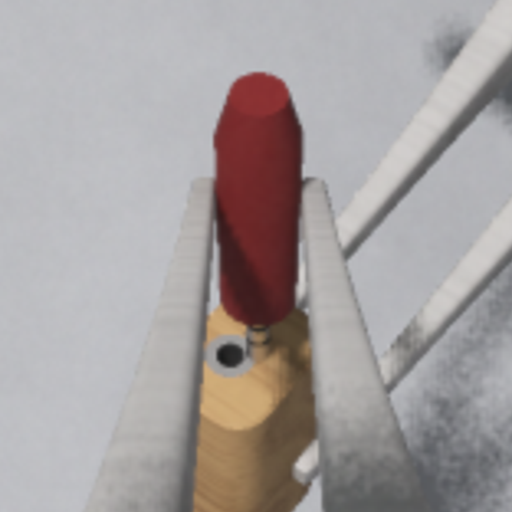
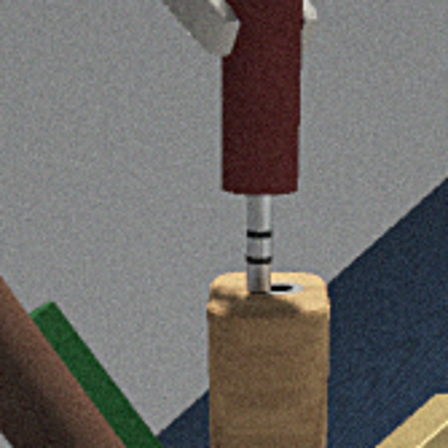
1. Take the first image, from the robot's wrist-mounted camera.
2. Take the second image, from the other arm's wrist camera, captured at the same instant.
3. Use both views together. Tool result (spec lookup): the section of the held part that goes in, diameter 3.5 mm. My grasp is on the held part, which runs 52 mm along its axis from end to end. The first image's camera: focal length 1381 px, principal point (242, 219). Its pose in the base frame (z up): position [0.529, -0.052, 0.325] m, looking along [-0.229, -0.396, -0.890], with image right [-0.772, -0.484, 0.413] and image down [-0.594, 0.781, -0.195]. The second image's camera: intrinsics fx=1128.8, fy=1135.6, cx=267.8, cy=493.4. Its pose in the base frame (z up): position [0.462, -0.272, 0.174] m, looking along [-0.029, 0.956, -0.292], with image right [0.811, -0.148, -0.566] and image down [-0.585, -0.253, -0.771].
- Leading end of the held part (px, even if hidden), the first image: (258, 353)
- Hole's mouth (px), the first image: (230, 355)
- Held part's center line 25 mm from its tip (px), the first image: (258, 243)
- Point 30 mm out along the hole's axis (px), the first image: (230, 222)
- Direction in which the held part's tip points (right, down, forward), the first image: [0.01, 0.62, 0.78]
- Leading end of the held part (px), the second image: (258, 292)
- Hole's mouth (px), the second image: (278, 288)
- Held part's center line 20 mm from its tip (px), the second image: (260, 141)
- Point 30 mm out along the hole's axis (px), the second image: (279, 59)
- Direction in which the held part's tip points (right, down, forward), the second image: [-0.01, 0.91, 0.42]
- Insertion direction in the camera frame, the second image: [0.00, 0.90, 0.43]
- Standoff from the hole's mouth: 0.2 mm
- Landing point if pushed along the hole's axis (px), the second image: (258, 293)
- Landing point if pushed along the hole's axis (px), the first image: (258, 353)
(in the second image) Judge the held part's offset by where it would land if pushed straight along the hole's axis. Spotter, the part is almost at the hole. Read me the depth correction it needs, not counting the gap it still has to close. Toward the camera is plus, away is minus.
-2.6 mm
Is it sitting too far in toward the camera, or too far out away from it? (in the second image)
Too far in toward the camera
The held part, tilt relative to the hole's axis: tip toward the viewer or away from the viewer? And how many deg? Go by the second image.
0°
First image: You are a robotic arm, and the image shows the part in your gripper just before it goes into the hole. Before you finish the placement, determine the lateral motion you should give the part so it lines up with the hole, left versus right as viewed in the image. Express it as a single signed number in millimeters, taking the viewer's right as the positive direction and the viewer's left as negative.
-3.8 mm
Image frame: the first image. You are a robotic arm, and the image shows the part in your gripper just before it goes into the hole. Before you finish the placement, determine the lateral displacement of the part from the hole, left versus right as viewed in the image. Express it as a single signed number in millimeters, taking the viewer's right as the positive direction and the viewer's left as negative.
+3.8 mm
